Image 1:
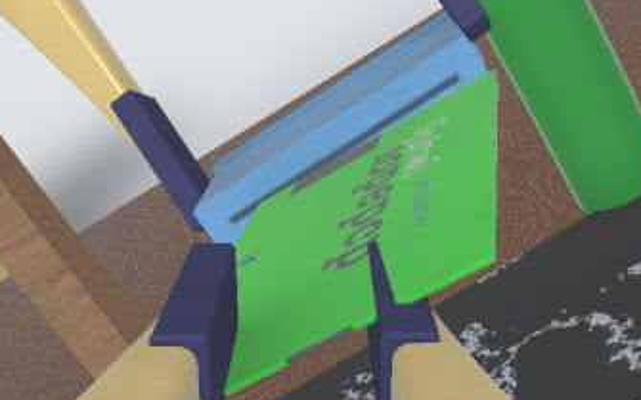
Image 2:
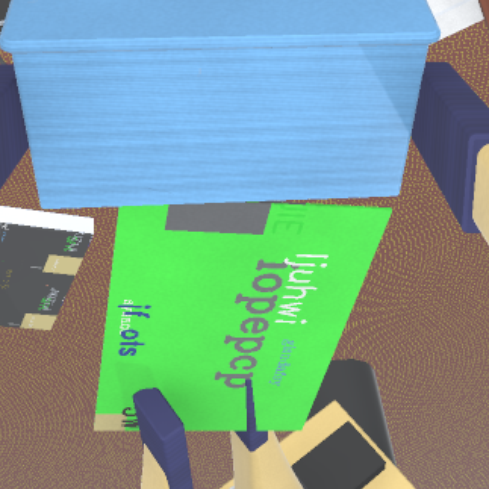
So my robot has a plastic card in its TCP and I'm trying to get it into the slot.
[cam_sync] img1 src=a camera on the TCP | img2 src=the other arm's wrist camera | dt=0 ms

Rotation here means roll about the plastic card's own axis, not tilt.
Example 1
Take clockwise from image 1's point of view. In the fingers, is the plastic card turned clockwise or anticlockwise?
Anticlockwise

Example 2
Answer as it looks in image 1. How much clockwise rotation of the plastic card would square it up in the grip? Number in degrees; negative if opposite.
+32.3

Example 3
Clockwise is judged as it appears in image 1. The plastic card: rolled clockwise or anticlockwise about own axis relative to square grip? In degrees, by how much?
32.3° anticlockwise

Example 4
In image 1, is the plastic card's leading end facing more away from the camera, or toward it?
Away
